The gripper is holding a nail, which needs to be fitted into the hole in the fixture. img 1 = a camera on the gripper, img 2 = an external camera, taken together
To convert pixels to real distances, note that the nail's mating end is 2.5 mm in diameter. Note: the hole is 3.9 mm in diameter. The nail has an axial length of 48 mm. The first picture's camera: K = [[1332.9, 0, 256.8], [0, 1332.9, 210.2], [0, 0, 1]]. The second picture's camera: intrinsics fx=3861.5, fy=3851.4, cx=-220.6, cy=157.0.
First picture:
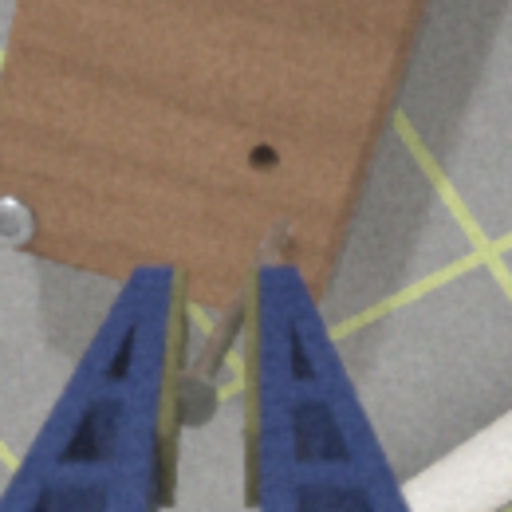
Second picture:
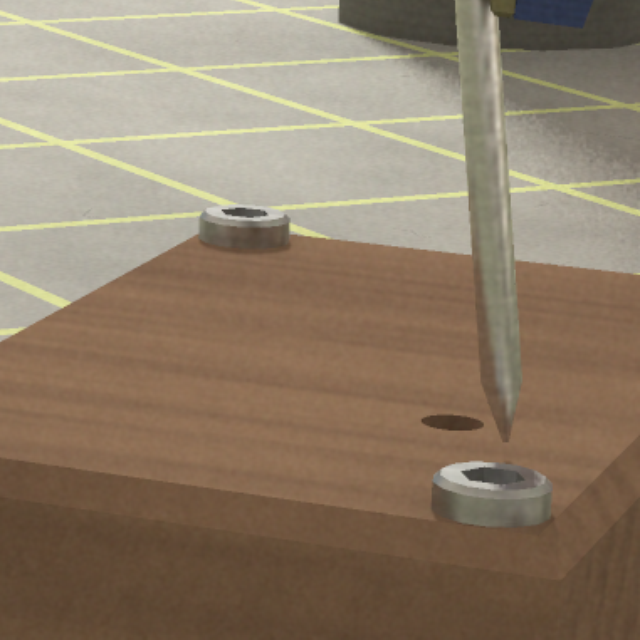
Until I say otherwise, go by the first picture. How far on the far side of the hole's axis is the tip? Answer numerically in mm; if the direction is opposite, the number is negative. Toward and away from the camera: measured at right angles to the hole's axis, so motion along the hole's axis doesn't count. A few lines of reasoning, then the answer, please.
The first picture: tip at [286, 217], hole at [263, 158]
The second picture: tip at [505, 441], hole at [452, 422]
Let g be the gap along the axis, d the offset away from the first picture's camera, and s the offset to the right in the first picture
s ≈ 4.2 mm
In the first picture it looks 6.5 mm out along the axis: 0.4 g + 0.92 d - 0.03 s = 6.5
In the second picture it looks -0.9 mm out along the axis: 0.97 g - 0.25 d - 0.04 s = -0.9
Solving: g = 1.0 mm, d = 6.8 mm
Answer: +6.8

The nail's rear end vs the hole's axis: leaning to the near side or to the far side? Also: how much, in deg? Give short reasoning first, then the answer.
If it were straight, the nail would be seen about 26° from end-on
It's seen about 24° from end-on
Its rear end leans 26 - 24 = 2° to the near side, so its tip points to the far side
Answer: 2° to the near side

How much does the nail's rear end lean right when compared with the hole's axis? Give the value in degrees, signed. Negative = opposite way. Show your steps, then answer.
Tip at [286, 217]
30 mm back along its center line: [231, 320]
If it were straight, that would be at [266, 340]
The difference has a component of 37.8 px left
At about 9.55 px/mm, that's 37.8 / 9.55 = 4.0 mm
Its rear end leans asin(4.0 / 30) = 8° that way, so its tip points right
Answer: -8

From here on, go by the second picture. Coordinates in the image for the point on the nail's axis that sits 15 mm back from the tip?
[489, 195]

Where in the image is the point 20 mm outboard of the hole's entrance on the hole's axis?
[471, 106]

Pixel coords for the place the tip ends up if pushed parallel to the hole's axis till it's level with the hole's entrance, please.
[504, 456]

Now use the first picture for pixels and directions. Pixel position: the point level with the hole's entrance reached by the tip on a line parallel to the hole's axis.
[287, 213]
